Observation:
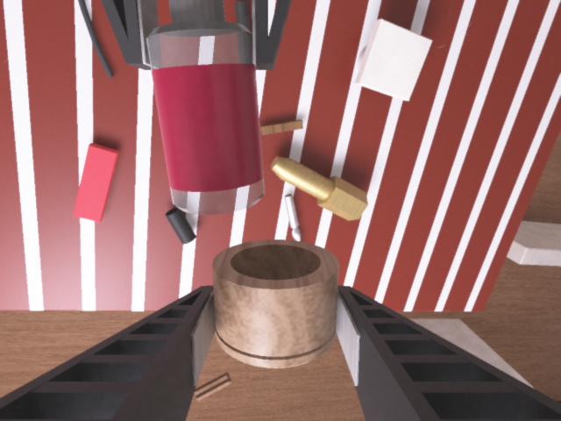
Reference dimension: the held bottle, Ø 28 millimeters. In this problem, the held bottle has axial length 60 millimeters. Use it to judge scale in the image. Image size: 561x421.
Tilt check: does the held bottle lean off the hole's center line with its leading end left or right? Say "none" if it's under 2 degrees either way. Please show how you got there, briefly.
Leading end at x=220, y=202
50 mm back along its center line: x=198, y=20
If it were straight, that would be at x=212, y=23
The difference has a component of 12.4 px left
At about 3.78 px/mm, that's 12.4 / 3.78 = 3.3 mm
Its rear end leans asin(3.3 / 50) = 4° that way, so its leading end points right
=> Right
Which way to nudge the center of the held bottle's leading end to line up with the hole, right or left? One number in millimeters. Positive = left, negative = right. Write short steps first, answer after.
Leading end at x=220, y=202, hole at x=275, y=260
Gap along the axis ≈ 20.0 mm
Pushed straight in, it lands at x=222, y=262
Its miss has a component of 53.0 px left
Scale that way ≈ 3.07 px/mm
Offset = 53.0 / 3.07 = 17.3 mm
=> -17.3
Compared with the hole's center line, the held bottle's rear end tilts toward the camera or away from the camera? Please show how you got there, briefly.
Leading end at x=220, y=202
50 mm back along its center line: x=198, y=20
If it were straight, that would be at x=212, y=23
The difference has a component of 2.9 px toward the camera
At about 1.02 px/mm, that's 2.9 / 1.02 = 2.8 mm
Its rear end leans asin(2.8 / 50) = 3° that way, so its leading end points away from the camera
=> Toward
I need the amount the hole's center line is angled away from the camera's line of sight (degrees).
67
